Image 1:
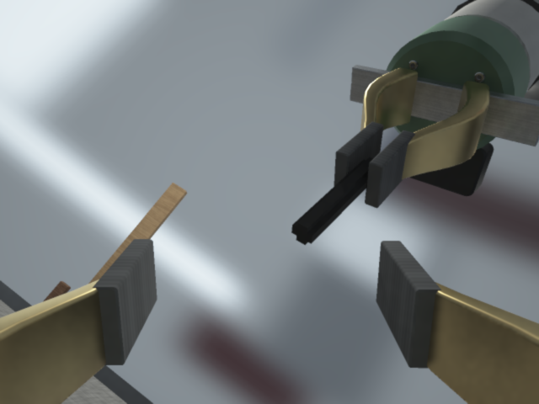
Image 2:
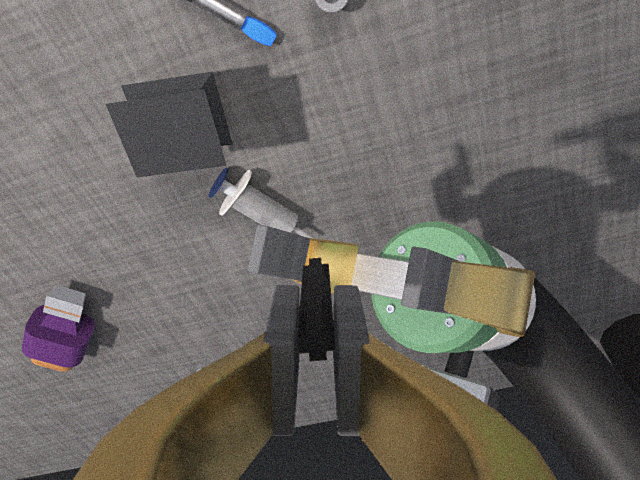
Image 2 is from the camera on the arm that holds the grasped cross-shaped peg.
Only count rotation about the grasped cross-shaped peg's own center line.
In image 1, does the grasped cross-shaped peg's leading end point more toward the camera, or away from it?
Toward
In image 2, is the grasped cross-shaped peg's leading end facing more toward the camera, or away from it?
Away
